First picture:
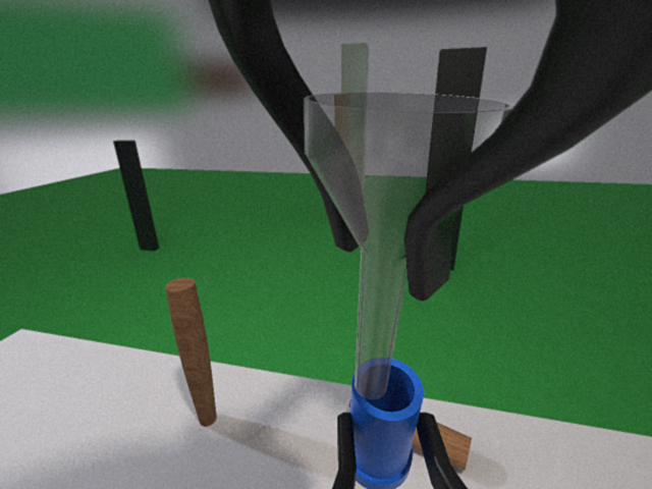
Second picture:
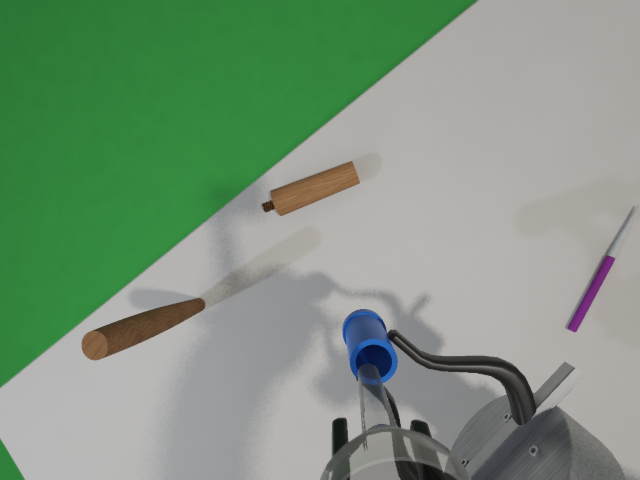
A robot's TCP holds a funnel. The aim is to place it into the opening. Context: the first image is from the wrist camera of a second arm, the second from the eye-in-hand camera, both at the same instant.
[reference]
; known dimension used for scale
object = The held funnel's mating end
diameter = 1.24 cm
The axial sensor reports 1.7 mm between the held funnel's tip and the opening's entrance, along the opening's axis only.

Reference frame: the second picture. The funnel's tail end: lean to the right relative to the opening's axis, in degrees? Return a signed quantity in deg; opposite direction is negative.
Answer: -1

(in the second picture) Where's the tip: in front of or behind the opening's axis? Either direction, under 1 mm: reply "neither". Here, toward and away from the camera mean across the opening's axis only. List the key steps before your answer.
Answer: The second picture: tip at [368, 373], opening at [373, 362]
The first picture: tip at [370, 385], opening at [387, 386]
Let g be the gap along the axis, d the offset away from the second picture's camera, and s the offset to the right in the second picture
s ≈ -4.0 mm
In the second picture it looks 4.2 mm out along the axis: 0.45 g + 0.89 d + 0.02 s = 4.2
In the first picture it looks -1.0 mm out along the axis: 0.59 g - 0.77 d - 0.25 s = -1.0
Solving: g = 1.7 mm, d = 3.9 mm
So: Behind

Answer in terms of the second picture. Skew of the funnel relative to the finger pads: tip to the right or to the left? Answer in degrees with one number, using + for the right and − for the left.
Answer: 2

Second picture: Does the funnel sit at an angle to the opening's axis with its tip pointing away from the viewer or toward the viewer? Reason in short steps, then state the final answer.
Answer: If it were straight, the funnel would be seen about 28° from end-on
It's seen about 25° from end-on
Its tail end leans 28 - 25 = 3° toward the viewer, so its tip points away from the viewer
So: Away
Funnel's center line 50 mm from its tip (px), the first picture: [386, 245]
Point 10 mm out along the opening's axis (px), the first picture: [390, 365]
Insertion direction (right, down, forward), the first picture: [0.00, 0.85, 0.53]
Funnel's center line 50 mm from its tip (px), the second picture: [382, 444]
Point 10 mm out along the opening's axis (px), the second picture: [377, 372]
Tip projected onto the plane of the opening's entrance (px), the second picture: [367, 372]
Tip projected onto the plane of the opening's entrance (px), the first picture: [370, 389]

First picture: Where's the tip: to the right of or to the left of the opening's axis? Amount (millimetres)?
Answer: Left, 5.2 mm

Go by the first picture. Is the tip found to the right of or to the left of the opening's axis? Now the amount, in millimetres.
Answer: Left, 5.2 mm
